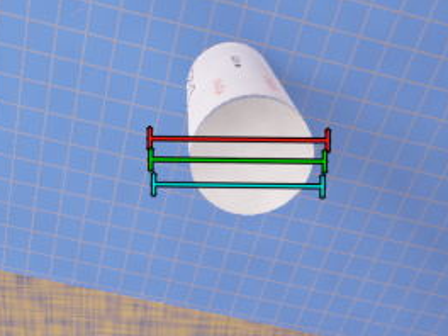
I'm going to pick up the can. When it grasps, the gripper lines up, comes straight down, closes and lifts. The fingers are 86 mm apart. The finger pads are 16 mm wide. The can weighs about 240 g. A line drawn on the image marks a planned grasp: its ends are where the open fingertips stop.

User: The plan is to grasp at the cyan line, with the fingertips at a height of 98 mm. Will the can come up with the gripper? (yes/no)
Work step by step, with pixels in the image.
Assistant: Open fingertips: (153, 184) and (322, 186)
Way in: clear.
The fingers overlap it by 36 mm from their tips.
They meet a corner or a slope.
That's too steep for friction to hold.
Answer: no
